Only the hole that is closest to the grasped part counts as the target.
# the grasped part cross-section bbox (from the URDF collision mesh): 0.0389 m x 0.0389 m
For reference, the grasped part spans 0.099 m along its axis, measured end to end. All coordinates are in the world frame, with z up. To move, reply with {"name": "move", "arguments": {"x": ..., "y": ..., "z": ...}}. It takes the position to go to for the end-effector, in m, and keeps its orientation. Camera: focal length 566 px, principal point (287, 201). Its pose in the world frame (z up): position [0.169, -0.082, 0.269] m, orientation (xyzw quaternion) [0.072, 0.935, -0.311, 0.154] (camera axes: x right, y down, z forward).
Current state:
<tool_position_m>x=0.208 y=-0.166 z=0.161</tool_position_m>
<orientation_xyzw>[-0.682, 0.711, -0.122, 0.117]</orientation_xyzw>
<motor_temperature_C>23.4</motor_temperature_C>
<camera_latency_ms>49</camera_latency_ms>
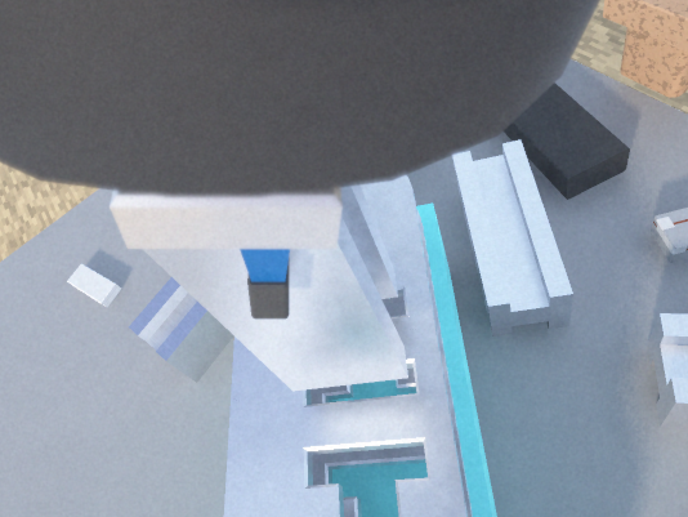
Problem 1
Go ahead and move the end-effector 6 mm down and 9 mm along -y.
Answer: {"name": "move", "arguments": {"x": 0.208, "y": -0.175, "z": 0.155}}
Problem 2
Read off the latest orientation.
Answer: [-0.682, 0.711, -0.122, 0.117]
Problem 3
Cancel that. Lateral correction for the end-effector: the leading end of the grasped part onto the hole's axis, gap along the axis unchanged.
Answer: {"name": "move", "arguments": {"x": 0.208, "y": -0.166, "z": 0.161}}
